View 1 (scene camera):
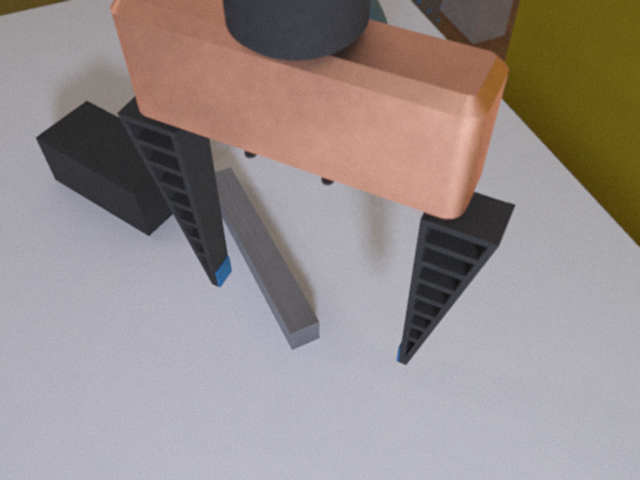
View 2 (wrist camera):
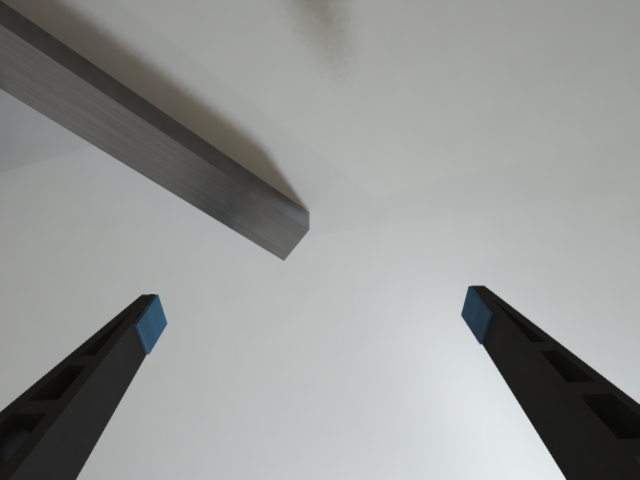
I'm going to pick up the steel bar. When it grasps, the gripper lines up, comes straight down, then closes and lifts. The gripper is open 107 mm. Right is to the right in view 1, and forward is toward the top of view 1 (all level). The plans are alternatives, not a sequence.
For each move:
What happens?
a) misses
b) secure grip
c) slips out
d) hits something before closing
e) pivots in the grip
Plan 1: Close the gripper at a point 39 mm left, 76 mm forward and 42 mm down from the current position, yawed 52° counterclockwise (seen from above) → b
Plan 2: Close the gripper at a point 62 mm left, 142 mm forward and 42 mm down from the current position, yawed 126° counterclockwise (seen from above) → d
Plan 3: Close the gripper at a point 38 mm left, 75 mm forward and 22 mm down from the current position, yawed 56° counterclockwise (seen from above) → a
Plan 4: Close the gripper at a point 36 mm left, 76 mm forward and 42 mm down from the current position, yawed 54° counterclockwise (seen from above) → b
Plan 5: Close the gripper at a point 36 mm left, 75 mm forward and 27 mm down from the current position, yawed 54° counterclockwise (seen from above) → a
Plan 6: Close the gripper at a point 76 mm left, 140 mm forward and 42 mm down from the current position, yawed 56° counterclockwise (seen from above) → d
